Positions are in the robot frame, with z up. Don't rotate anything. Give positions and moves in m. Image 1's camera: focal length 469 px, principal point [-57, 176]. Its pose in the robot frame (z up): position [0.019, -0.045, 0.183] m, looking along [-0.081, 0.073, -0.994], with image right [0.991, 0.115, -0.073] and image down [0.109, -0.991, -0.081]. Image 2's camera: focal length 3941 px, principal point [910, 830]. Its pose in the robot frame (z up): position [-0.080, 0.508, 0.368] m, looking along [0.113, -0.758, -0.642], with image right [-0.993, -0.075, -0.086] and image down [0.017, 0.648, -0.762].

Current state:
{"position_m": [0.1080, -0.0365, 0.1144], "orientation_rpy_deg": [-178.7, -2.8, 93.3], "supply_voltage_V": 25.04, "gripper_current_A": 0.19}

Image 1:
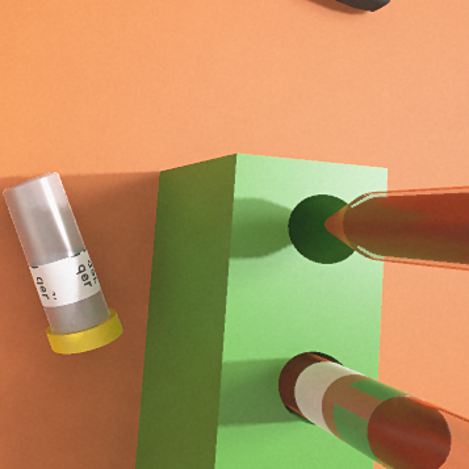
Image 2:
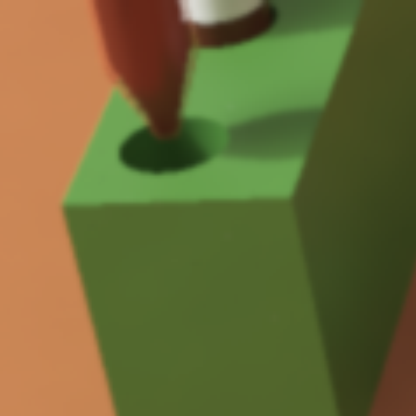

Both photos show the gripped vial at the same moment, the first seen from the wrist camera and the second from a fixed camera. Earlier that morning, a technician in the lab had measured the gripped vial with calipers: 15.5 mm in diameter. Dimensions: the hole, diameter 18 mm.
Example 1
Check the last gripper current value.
0.19 A

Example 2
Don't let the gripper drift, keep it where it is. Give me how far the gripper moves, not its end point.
[0.0000, 0.0000, 0.0000]
